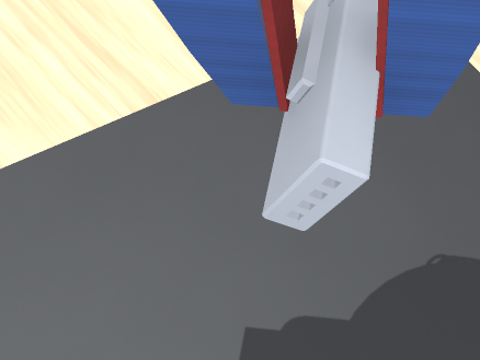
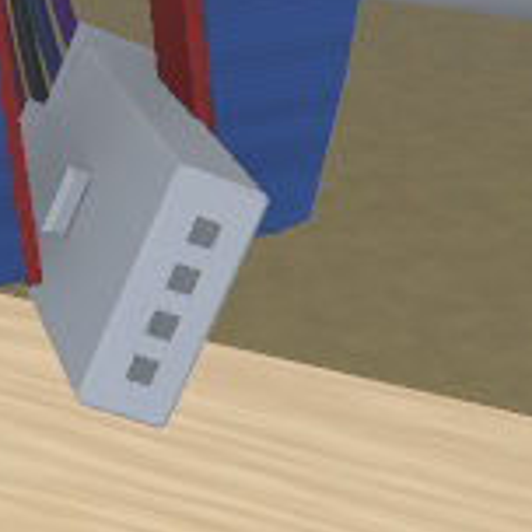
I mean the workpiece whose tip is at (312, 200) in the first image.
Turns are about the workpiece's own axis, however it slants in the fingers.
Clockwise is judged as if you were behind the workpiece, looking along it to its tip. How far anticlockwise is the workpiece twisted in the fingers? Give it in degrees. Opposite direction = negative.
30
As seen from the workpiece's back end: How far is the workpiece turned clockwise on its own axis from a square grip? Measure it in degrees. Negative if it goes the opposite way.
-30
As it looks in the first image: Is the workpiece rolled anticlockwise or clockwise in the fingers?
Clockwise
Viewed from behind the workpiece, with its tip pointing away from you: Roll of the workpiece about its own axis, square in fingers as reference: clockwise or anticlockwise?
Anticlockwise
